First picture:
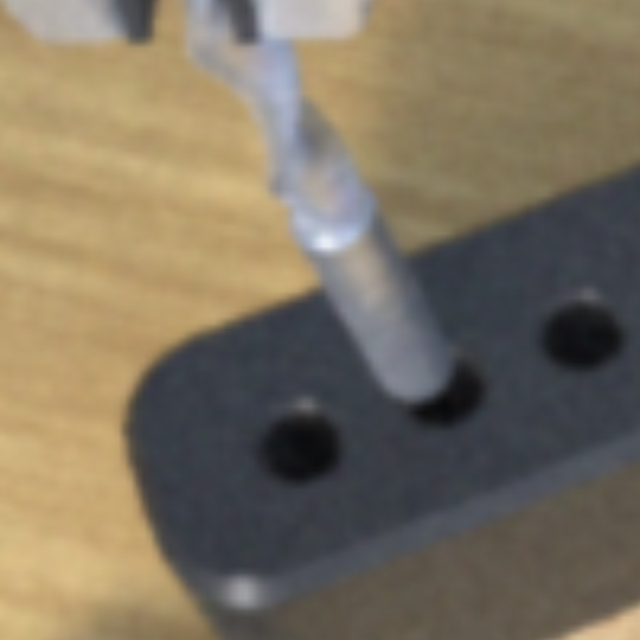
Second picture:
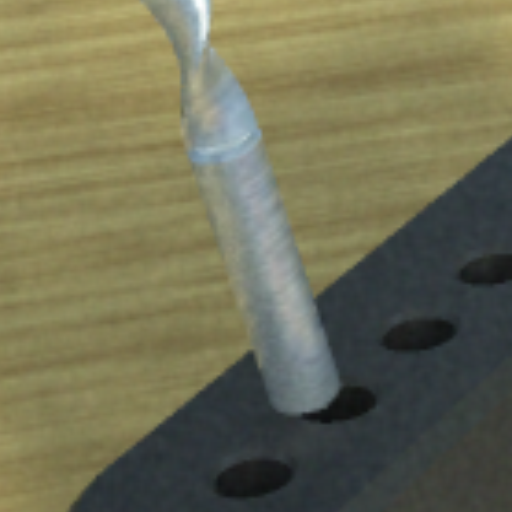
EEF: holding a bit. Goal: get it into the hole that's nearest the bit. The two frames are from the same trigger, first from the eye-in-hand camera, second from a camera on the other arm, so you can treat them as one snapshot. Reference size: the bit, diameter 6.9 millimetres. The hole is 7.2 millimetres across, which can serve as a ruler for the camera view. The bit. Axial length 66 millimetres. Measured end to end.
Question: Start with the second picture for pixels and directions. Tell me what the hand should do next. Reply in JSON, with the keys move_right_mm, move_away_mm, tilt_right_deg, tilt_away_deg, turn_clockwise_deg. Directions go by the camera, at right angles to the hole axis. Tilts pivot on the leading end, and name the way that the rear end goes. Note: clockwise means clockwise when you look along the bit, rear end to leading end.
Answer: {"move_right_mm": 2.8, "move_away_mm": -0.6, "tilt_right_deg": 5, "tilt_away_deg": 5, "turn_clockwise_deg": 0}
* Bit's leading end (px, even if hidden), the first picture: (417, 368)
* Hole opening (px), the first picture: (442, 387)
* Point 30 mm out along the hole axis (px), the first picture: (403, 212)
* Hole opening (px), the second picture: (337, 399)
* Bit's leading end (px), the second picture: (306, 397)
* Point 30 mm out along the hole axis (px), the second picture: (281, 116)
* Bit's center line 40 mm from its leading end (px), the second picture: (189, 39)
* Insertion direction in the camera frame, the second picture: [0.24, 0.87, 0.43]
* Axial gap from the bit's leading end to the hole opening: 1 mm
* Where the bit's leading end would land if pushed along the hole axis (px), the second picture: (307, 401)
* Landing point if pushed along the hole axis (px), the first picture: (418, 370)
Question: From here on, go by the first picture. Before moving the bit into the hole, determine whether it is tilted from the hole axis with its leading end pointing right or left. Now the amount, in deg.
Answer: Right, 7°
